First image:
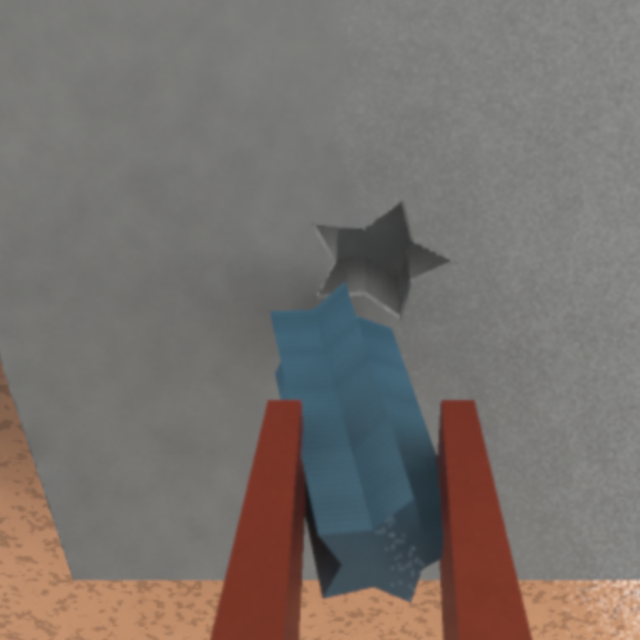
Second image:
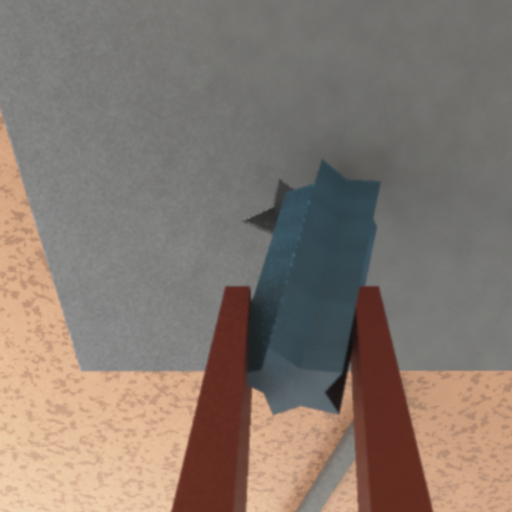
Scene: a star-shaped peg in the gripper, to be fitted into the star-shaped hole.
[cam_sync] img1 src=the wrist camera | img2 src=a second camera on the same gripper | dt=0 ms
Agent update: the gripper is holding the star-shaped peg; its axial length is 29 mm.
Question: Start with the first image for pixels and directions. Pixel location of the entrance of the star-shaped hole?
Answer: (377, 262)

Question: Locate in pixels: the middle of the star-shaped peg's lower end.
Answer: (326, 336)

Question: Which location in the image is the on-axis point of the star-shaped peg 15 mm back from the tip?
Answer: (354, 440)

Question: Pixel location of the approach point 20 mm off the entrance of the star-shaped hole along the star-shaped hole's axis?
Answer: (378, 413)

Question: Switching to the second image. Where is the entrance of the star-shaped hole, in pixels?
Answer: (297, 221)

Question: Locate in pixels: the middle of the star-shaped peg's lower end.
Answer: (337, 198)

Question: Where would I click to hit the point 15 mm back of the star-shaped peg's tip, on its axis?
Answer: (314, 288)

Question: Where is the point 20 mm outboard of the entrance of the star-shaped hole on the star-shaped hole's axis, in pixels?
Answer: (297, 334)

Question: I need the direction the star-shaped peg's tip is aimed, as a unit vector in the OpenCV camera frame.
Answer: [0.20, -0.74, 0.64]

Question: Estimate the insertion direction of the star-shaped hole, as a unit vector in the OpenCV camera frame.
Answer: [0.00, -0.71, 0.70]

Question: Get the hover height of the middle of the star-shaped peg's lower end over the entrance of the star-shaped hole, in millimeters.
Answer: 3.2

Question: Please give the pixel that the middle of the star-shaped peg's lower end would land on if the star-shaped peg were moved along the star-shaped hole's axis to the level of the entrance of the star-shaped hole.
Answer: (336, 182)

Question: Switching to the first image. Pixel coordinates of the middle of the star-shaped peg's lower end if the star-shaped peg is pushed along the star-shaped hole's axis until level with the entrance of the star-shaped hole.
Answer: (327, 314)

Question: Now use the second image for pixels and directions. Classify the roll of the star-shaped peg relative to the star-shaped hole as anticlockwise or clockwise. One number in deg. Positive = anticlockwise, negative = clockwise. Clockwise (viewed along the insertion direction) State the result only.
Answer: 0

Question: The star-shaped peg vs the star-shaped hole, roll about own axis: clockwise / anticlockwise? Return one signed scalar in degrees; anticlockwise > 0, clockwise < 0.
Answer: 0

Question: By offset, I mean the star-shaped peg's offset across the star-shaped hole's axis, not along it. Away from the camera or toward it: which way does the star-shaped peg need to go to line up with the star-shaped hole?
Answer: away

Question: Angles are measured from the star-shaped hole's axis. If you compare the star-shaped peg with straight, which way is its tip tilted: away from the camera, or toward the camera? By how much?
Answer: Toward the camera, 4 degrees

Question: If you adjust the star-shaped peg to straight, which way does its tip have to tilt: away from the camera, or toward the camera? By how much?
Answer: Away from the camera, 4 degrees

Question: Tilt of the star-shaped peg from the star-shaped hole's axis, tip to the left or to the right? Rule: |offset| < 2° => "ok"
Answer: right

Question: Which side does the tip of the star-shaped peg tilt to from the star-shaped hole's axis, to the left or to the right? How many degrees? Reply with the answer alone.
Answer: 11° right

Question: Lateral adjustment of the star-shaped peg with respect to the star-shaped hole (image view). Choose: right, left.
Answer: Left

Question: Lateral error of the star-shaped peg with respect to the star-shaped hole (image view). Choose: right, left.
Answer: Right

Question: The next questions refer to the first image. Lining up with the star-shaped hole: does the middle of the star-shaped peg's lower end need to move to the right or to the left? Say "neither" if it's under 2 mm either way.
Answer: right

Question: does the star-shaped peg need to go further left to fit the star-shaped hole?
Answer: no
